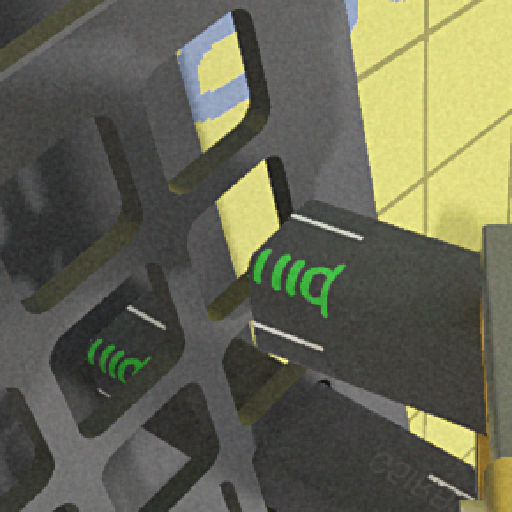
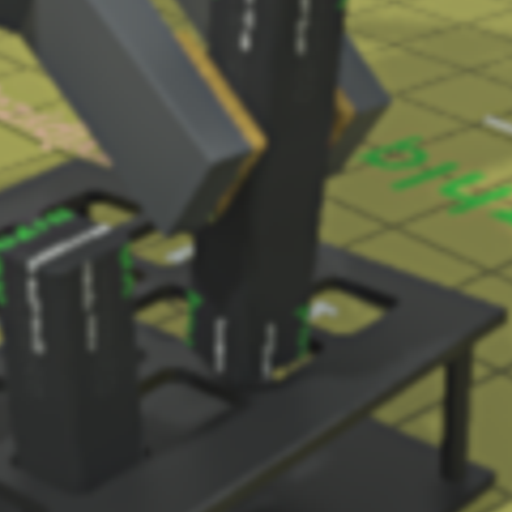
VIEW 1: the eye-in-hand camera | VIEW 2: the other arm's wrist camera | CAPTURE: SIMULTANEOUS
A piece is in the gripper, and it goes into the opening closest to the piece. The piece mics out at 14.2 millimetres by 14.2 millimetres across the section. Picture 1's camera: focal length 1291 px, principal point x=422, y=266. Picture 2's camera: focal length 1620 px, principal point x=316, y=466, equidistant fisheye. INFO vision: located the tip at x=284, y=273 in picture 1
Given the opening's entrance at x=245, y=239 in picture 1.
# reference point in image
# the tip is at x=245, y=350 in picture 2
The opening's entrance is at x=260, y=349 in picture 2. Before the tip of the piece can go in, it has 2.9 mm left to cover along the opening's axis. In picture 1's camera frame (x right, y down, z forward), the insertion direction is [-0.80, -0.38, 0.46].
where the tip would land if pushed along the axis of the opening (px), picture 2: x=245, y=367
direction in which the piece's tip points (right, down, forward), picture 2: [-0.10, 0.76, 0.64]
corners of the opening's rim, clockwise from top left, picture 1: x=181, y=230, x=279, y=146, x=301, y=246, x=212, y=330
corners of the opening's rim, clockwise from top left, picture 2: x=188, y=353, x=255, y=315, x=331, y=345, x=265, y=385
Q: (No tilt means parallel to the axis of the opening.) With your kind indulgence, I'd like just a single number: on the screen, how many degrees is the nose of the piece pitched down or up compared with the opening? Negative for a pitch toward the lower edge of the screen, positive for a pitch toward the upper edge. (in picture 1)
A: -6°
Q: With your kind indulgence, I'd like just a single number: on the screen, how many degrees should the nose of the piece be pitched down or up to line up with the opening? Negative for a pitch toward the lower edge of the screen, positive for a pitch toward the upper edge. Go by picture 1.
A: +6°
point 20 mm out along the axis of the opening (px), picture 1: x=386, y=309
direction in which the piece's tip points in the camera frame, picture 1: [-0.88, -0.29, 0.37]
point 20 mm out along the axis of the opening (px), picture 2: x=257, y=233
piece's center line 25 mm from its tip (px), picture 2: x=258, y=210
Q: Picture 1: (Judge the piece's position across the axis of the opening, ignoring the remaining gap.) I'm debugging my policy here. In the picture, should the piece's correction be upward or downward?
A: Upward
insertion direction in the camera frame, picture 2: [0.00, 0.83, 0.56]
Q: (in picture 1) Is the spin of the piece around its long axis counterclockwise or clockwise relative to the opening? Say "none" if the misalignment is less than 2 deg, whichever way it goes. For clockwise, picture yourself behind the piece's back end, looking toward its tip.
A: clockwise
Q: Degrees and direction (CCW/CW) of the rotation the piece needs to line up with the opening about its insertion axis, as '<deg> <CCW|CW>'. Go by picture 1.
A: 8 CCW
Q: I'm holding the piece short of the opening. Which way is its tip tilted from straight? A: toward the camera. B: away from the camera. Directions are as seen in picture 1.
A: A
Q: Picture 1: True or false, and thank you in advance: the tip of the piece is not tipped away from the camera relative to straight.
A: True
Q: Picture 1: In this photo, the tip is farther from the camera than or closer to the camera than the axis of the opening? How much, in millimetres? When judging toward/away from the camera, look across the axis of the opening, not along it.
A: 5.8 mm farther
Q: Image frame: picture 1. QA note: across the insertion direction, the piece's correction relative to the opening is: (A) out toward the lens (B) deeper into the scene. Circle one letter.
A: A
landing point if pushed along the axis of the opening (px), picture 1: x=265, y=263
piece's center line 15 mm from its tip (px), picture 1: x=398, y=313
